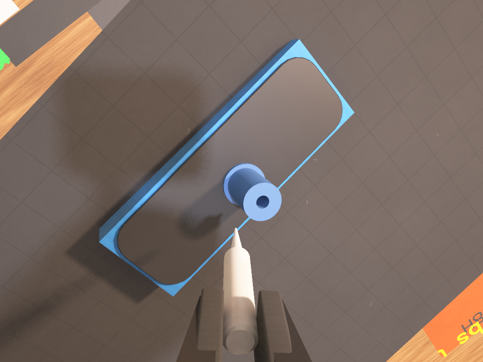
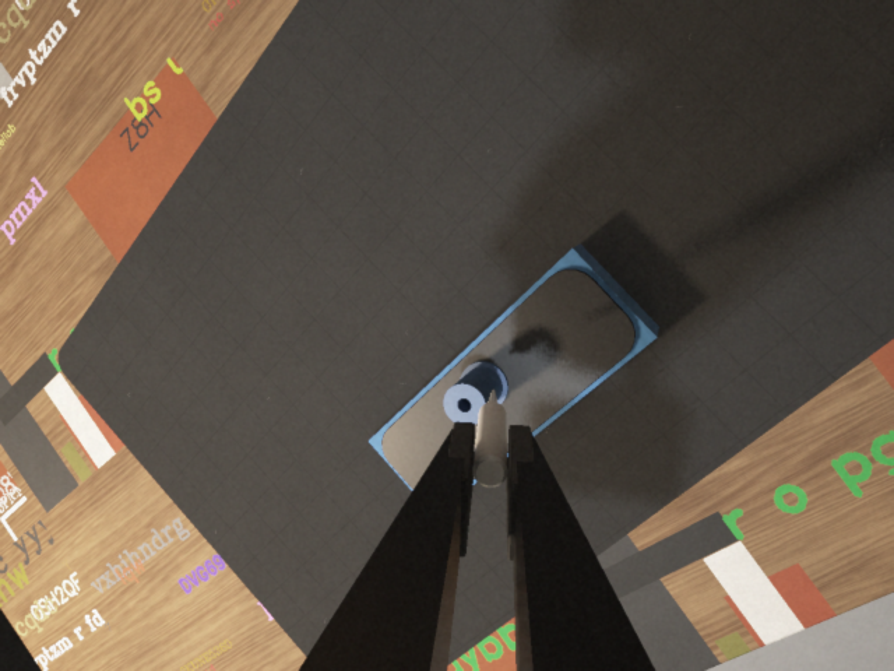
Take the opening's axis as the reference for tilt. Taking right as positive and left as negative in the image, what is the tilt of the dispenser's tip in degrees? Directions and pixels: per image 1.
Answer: 14.8°
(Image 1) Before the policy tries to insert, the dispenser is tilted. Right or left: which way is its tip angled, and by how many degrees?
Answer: Right, 14.8 degrees
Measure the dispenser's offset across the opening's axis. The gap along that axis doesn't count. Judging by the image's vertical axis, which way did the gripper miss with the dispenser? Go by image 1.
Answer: Down
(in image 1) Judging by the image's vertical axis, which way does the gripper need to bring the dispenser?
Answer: Up
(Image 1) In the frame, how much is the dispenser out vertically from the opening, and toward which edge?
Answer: 8 mm, toward the bottom edge
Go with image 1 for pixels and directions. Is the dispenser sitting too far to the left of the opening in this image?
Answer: Yes
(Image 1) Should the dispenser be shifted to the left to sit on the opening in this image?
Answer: No
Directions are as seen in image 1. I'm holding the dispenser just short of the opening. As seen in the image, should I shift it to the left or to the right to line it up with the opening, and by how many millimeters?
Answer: To the right, 13 mm
